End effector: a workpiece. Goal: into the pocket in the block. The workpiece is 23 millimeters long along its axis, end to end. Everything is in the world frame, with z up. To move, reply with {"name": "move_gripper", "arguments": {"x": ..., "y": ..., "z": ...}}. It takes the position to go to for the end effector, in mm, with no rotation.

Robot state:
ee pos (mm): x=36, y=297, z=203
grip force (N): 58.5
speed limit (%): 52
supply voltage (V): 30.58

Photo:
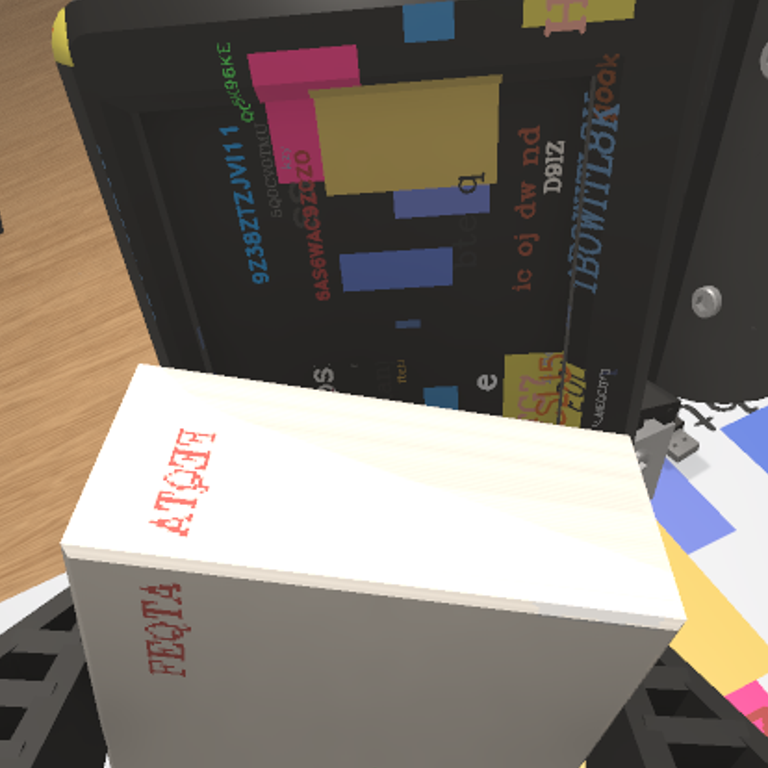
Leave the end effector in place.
{"name": "move_gripper", "arguments": {"x": 36, "y": 297, "z": 203}}
